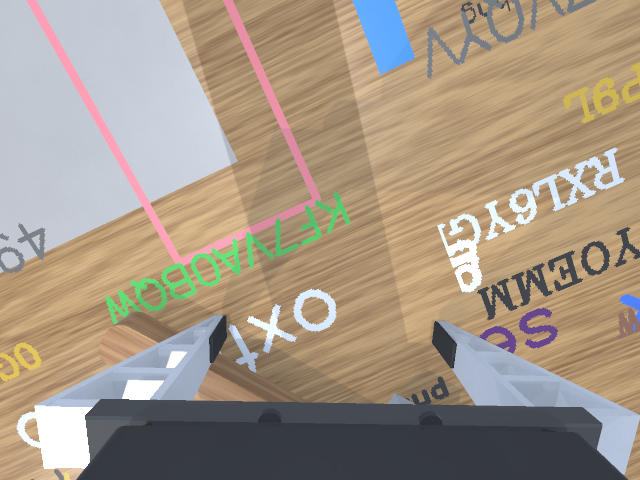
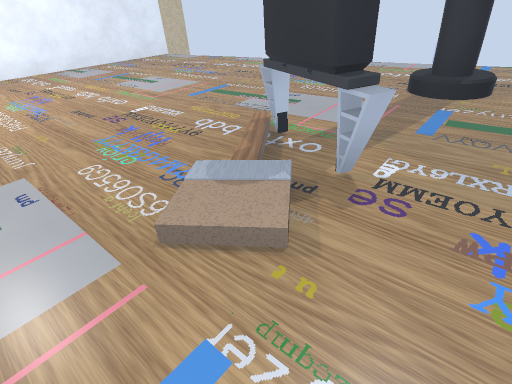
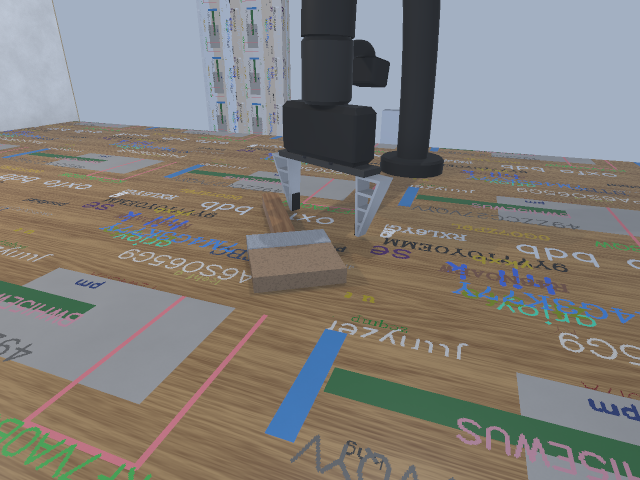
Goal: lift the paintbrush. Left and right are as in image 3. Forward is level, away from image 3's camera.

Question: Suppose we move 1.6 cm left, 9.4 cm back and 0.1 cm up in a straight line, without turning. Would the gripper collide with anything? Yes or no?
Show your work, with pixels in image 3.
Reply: Path of the gripper's tip: (324, 221) to (304, 265)
Height above the table: 0.3 cm to 0.4 cm
After 1.3 cm, a finger hits the paintbrush at (283, 205).
Answer: Yes
